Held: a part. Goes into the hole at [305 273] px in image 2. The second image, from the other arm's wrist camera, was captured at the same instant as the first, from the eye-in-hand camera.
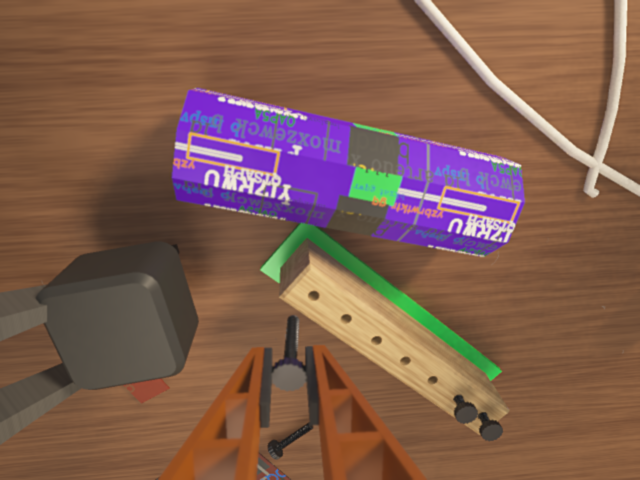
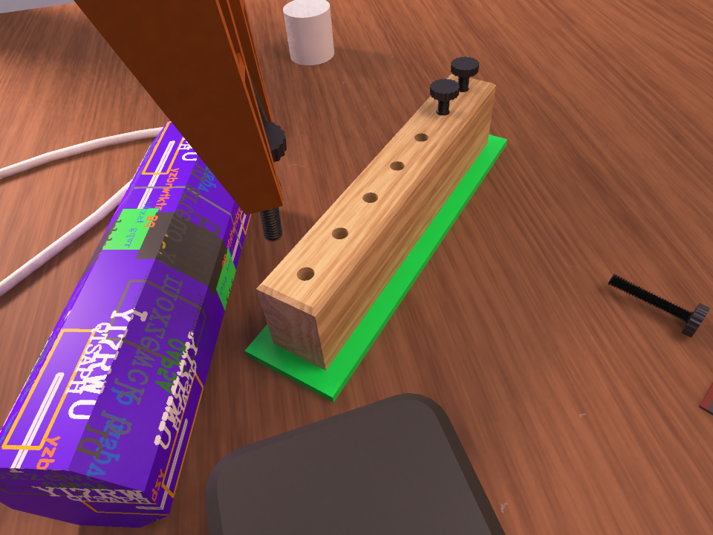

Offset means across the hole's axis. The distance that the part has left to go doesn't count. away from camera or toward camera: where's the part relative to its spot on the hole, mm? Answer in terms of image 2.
toward camera, 7.6 mm
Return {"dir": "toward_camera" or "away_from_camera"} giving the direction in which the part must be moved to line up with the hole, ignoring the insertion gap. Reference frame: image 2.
{"dir": "away_from_camera"}
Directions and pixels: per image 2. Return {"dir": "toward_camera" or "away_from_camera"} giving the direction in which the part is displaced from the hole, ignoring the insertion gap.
{"dir": "toward_camera"}
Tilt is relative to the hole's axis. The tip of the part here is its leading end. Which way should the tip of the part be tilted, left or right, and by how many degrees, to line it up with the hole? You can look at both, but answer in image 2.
Right, 3.6 degrees
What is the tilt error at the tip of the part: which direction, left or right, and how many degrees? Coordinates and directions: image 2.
Left, 3.6°
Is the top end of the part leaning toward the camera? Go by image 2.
Yes
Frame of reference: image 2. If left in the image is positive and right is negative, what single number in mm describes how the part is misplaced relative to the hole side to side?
+5.3 mm
